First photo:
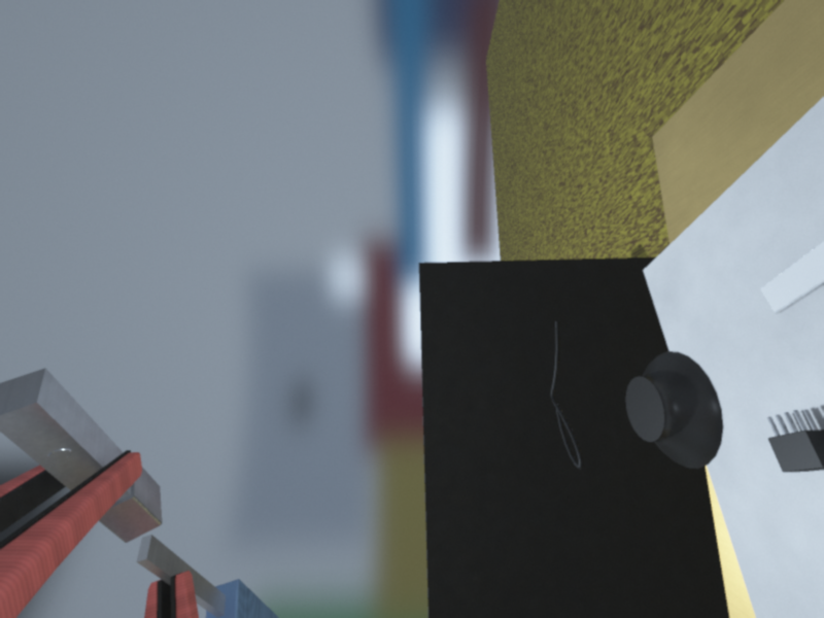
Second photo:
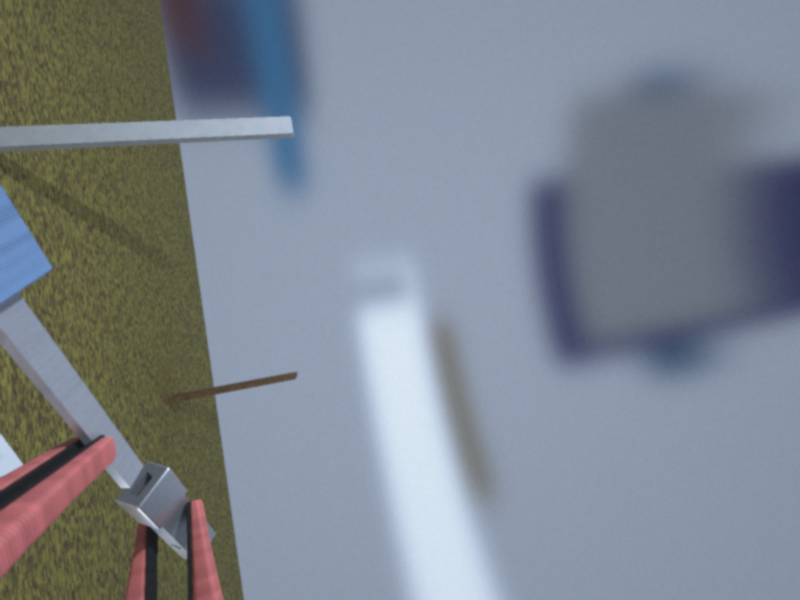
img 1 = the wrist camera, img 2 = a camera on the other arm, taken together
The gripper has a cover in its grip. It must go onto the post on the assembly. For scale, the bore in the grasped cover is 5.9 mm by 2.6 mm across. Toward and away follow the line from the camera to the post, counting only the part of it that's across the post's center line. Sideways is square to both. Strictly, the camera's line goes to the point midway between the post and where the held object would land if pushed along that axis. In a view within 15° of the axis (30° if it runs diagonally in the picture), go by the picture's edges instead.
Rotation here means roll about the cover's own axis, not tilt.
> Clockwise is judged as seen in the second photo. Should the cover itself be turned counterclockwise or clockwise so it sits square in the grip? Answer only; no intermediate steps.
counterclockwise
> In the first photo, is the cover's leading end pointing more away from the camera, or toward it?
away
